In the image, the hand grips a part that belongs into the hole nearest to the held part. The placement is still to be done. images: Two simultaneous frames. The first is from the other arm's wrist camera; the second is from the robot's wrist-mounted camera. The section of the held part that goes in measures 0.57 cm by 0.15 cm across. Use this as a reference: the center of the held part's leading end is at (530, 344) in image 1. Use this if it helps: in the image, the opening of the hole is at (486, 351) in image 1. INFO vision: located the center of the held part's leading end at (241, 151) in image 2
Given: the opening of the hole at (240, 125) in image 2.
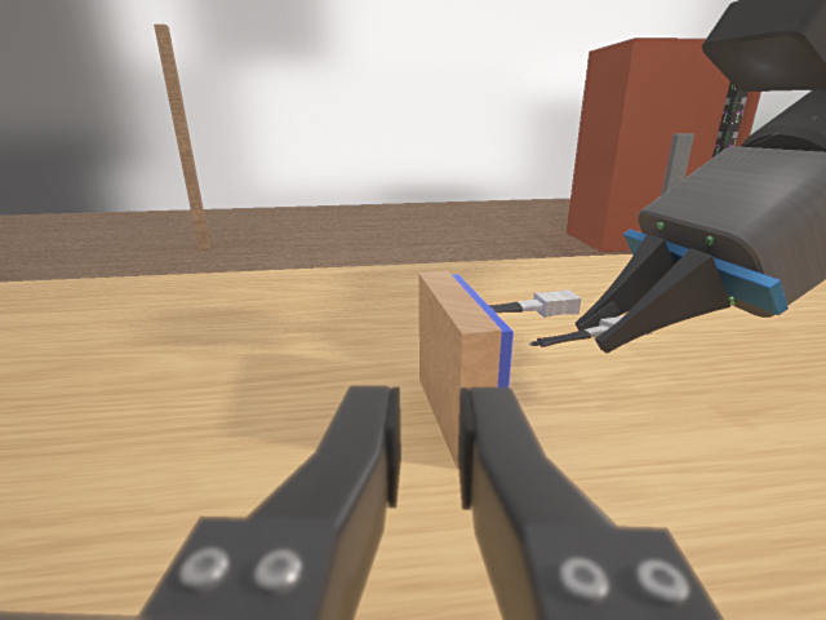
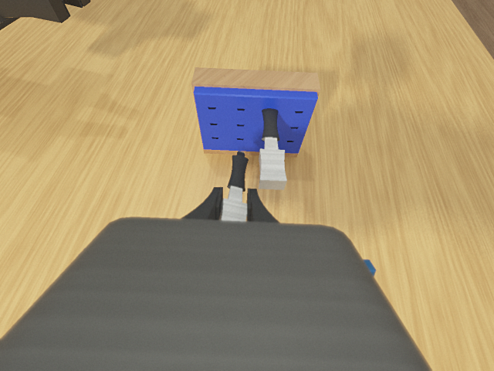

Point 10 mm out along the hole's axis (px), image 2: (240, 135)
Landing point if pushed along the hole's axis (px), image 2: (242, 124)
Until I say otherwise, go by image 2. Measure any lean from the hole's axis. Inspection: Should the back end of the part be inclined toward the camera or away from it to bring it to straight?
The back end should be inclined 6.6° away from the camera.
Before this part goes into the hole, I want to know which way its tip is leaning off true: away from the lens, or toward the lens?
Away from the lens
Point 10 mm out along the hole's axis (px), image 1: (504, 349)
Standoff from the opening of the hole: 25.3 mm
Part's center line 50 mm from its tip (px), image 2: (232, 215)
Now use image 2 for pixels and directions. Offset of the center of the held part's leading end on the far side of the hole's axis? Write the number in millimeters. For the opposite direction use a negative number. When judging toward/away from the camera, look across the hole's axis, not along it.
-0.7
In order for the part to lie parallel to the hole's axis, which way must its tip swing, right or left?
Left
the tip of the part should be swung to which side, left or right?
left
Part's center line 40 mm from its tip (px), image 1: (600, 331)
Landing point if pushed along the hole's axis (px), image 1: (485, 349)
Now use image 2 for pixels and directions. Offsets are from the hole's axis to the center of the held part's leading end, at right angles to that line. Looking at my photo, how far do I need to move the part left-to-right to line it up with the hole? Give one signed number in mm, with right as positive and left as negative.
-1.3 mm
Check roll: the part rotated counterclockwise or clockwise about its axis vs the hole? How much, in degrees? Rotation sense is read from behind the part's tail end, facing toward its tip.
Unclear from this view: probably between 42.0° clockwise and 10.0° clockwise. A closer look or another angle would help.
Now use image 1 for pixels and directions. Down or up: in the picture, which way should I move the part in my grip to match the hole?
down
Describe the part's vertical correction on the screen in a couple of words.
Move it down
